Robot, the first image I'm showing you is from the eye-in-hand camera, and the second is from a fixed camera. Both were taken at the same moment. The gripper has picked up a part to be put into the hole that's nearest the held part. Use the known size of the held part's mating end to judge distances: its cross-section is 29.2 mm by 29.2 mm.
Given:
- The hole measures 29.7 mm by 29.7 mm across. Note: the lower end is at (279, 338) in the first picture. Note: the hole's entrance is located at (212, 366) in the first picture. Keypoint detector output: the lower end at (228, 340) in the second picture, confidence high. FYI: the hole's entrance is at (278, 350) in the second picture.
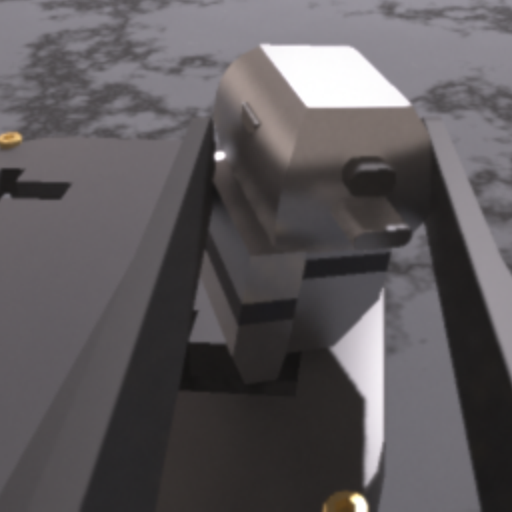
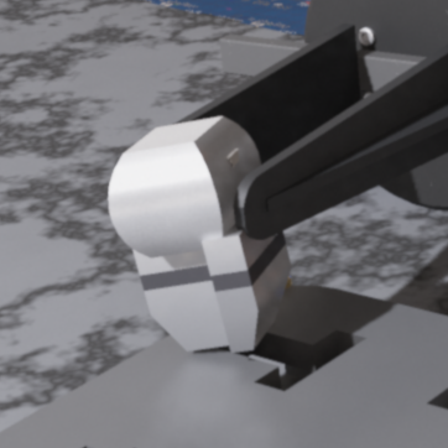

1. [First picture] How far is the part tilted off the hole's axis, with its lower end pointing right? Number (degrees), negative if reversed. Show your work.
Lower end at (279, 338)
50 mm back along its center line: (331, 79)
If it were straight, that would be at (274, 72)
The difference has a component of 56.2 px right
At about 6.36 px/mm, that's 56.2 / 6.36 = 8.8 mm
Its upper end leans asin(8.8 / 50) = 10° that way, so its lower end points left
Final answer: -10
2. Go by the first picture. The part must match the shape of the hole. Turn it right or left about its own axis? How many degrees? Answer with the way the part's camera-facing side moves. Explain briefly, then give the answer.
Across its lower end, its midline runs from (229, 345) to (326, 332)
Matched to the hole, that would run from (228, 328) to (330, 348)
So it's rolled about 26° right
Final answer: 26° left
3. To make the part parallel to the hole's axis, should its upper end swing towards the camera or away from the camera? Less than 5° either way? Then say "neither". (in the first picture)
neither
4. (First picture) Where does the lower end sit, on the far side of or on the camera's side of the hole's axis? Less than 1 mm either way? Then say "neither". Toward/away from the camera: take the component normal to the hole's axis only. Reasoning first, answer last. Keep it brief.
The first picture: lower end at (279, 338), hole at (212, 366)
The second picture: lower end at (228, 340), hole at (278, 350)
Let g be the gap along the axis, d the offset away from the first picture's camera, and s the offset to the right in the first picture
s ≈ 11.6 mm
In the first picture it looks 3.4 mm out along the axis: 0.77 g + 0.64 d - 0.03 s = 3.4
In the second picture it looks 3.9 mm out along the axis: 0.9 g - 0.37 d + 0.25 s = 3.9
Solving: g = 2.4 mm, d = 3.0 mm
Final answer: Far side
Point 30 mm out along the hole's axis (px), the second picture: (264, 232)
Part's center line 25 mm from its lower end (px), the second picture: (202, 240)
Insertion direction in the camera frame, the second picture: [0.06, 0.94, 0.35]
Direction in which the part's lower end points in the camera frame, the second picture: [0.21, 0.95, 0.24]
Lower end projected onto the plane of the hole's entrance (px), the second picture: (229, 349)
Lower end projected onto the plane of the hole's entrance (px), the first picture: (279, 349)
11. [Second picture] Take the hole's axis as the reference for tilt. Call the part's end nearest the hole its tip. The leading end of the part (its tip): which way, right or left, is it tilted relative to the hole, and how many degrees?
Right, 7°
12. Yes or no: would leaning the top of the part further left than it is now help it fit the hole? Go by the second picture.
no
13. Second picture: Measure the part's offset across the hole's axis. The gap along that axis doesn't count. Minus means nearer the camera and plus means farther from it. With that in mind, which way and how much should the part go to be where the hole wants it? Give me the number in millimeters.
-4.1 mm
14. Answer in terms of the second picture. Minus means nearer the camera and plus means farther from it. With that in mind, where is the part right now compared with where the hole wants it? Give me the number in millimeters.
+4.1 mm
